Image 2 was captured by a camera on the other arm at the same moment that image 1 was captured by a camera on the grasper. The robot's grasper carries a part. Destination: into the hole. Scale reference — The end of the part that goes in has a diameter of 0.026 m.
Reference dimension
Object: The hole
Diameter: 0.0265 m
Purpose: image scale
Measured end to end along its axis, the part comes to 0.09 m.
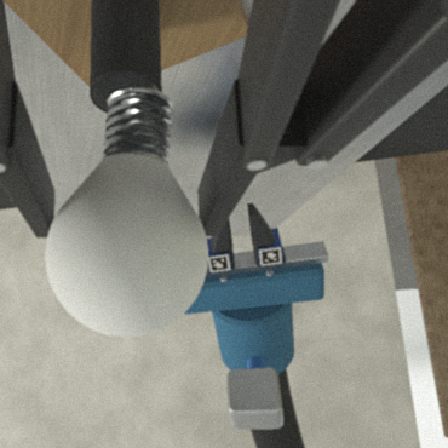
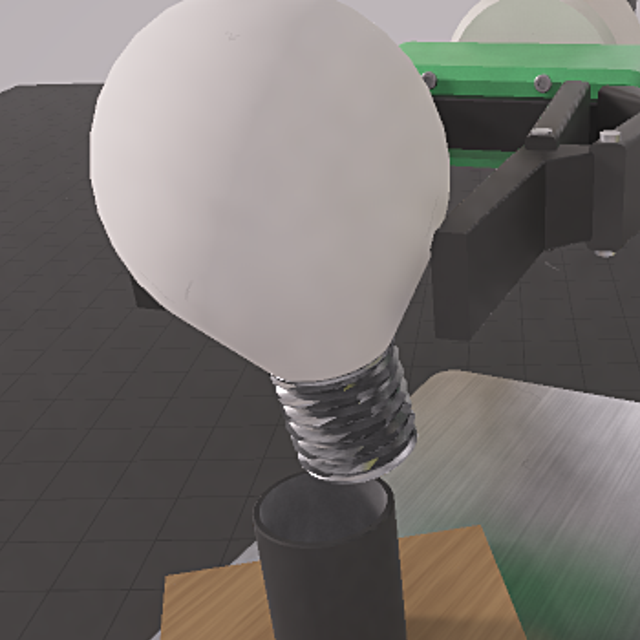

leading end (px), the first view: [140, 102]
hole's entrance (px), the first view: [125, 95]
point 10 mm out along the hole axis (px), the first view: [125, 116]
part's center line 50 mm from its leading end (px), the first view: [129, 229]
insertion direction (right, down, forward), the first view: [0.00, -0.97, 0.26]
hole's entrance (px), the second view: [323, 503]
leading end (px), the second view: [360, 447]
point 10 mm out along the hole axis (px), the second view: [318, 463]
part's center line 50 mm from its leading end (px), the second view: [293, 229]
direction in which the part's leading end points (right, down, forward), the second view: [0.16, 0.79, 0.60]
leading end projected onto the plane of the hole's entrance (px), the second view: [364, 485]
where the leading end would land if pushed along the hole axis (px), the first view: [140, 81]
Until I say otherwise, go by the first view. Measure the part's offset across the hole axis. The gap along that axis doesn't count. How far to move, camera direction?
8 mm away from the camera.
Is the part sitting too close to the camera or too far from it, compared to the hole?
Too close
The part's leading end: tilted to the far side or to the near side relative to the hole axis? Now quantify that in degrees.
near side, 8°
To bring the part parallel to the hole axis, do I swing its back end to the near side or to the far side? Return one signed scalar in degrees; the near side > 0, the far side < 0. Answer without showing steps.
8
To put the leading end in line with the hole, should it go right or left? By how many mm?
left, 6 mm
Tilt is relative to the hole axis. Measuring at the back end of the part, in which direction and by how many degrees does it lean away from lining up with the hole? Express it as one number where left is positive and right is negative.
+6°
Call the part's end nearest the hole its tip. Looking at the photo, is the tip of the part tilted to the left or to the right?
To the right.
